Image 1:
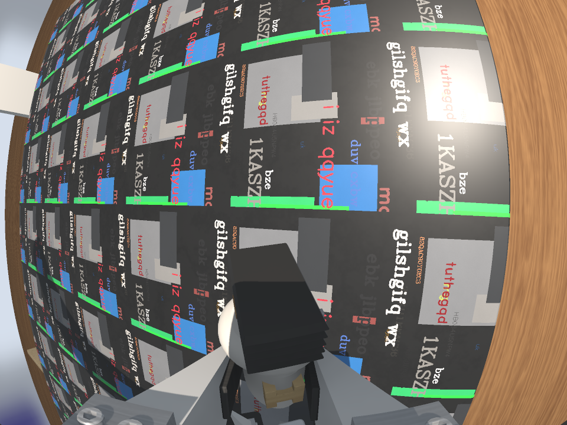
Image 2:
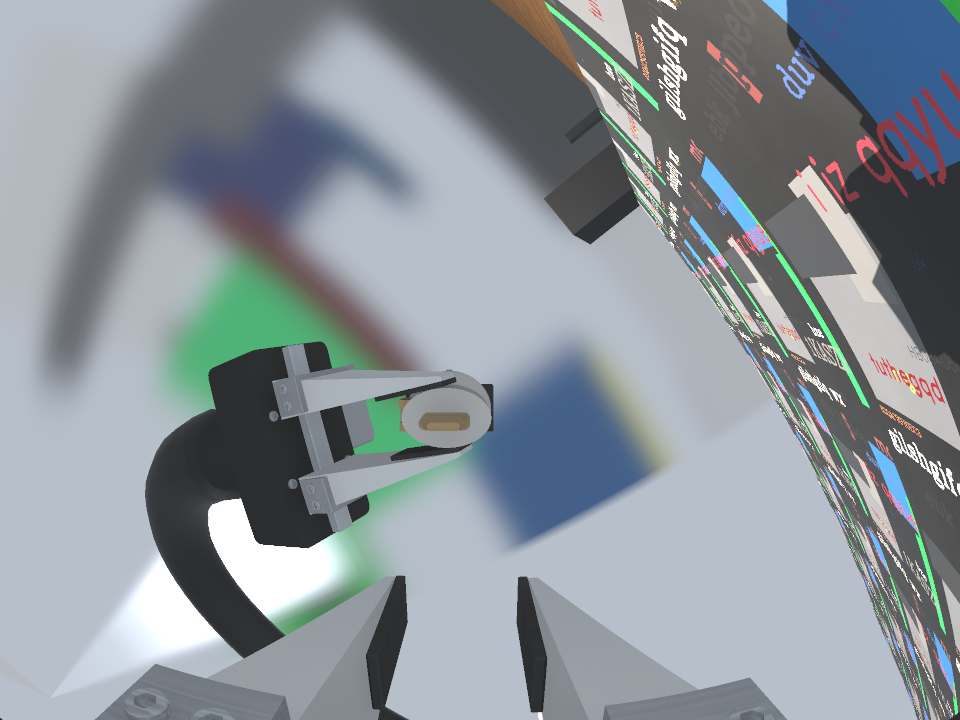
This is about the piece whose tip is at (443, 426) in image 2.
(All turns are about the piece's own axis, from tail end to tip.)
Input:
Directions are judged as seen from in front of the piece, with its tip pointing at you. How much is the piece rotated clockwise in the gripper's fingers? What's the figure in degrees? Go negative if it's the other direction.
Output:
14
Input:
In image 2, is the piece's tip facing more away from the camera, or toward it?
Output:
toward
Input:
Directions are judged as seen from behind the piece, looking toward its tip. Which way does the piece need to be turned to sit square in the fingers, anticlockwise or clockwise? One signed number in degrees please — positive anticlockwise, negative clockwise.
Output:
-14
